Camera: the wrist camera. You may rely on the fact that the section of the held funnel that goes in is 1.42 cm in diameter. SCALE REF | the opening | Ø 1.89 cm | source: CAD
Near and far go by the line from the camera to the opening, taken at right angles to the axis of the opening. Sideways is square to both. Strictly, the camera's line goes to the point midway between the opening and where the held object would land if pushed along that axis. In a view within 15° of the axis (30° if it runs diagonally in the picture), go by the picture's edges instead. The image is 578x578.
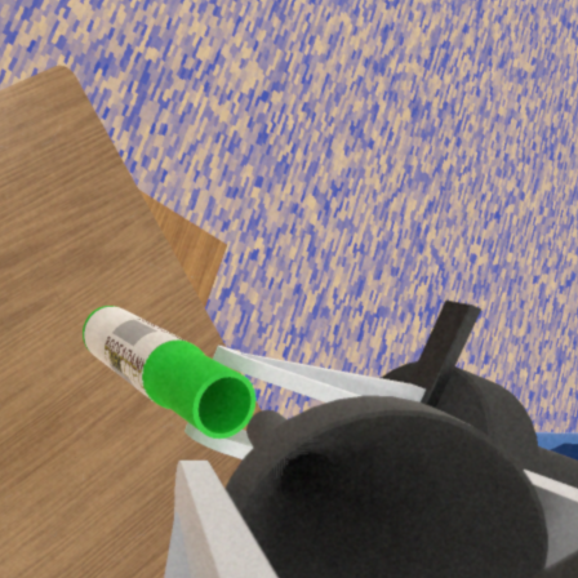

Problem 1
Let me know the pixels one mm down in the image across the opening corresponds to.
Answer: 3.2

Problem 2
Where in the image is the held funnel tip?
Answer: x=266, y=429

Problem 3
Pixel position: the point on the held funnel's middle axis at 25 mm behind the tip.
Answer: x=289, y=456

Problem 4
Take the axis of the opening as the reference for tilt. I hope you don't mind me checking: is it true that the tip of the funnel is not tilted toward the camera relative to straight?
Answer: Yes

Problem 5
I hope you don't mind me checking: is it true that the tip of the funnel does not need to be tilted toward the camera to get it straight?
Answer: No

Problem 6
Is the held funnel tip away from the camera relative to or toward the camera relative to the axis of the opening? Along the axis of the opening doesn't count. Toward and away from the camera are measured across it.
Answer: toward

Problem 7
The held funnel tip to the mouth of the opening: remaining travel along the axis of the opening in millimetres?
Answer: 27 mm

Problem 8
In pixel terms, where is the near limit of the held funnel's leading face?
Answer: x=250, y=418

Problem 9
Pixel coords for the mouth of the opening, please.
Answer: x=225, y=405

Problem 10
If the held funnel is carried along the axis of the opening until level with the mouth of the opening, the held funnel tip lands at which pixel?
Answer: x=220, y=401

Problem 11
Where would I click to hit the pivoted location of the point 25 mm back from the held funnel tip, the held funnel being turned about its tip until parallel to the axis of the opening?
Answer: x=321, y=463

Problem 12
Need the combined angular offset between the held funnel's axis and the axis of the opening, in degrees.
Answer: 21°
